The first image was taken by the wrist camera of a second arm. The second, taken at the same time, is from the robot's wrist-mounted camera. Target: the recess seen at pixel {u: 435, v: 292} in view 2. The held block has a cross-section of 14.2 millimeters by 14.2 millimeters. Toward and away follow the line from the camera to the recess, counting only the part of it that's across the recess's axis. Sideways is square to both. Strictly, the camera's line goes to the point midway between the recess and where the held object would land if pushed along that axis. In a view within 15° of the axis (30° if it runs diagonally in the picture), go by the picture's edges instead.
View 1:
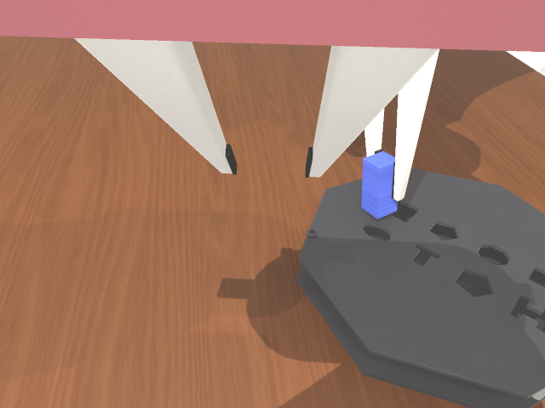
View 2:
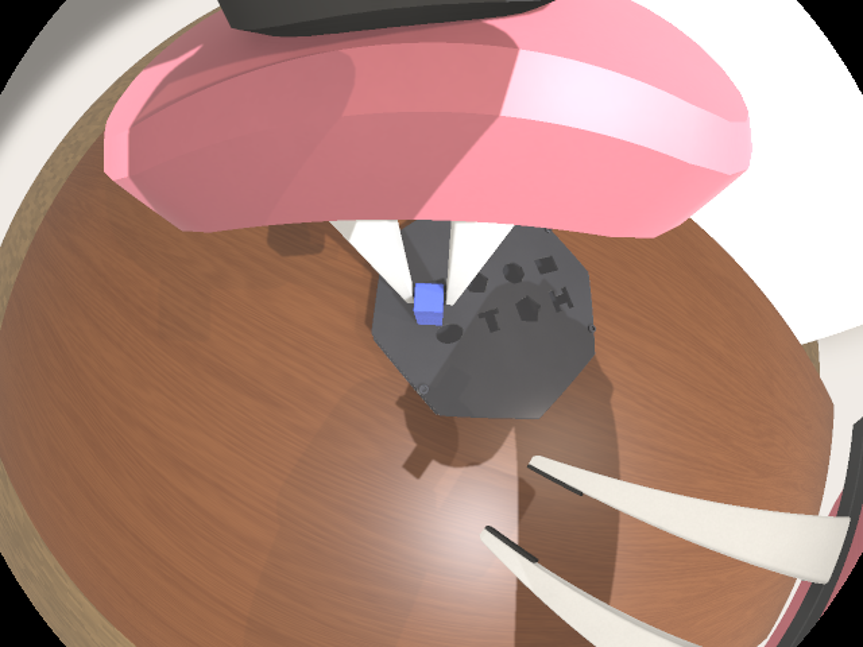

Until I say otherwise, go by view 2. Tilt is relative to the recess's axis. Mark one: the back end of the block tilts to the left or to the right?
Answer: left
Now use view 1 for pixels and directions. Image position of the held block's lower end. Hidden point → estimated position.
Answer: (379, 209)
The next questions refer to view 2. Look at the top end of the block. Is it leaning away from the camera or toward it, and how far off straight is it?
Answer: Toward the camera, 6 degrees
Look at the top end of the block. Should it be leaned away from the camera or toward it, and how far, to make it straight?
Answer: Away from the camera, 6 degrees
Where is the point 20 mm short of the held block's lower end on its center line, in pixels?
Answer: (429, 304)
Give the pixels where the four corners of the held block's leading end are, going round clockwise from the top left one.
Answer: (419, 301), (443, 302), (442, 325), (418, 324)
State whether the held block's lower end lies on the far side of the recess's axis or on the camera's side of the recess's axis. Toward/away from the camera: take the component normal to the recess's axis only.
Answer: camera's side
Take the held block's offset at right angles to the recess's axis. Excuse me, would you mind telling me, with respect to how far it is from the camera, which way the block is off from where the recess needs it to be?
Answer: Too near the camera
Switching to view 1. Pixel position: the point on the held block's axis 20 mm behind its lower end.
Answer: (380, 180)
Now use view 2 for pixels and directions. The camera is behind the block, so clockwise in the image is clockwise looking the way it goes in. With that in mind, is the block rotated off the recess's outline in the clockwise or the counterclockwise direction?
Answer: It's rotated off in the clockwise direction.
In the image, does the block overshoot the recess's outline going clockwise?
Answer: Yes.
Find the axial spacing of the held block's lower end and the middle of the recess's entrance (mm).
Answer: 2.9
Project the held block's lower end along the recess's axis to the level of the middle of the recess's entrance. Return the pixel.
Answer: (430, 314)
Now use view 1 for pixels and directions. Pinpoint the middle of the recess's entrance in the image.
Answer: (400, 209)
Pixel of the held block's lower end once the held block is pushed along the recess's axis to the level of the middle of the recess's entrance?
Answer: (378, 213)
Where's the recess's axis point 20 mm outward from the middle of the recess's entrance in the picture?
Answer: (407, 182)
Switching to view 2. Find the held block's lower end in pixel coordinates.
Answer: (430, 313)
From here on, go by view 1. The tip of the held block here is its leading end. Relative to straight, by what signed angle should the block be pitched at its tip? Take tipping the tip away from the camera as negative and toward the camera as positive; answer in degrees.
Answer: -3°
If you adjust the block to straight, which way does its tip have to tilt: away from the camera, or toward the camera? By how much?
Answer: Away from the camera, 3 degrees
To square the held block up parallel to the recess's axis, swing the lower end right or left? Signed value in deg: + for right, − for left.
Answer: -8
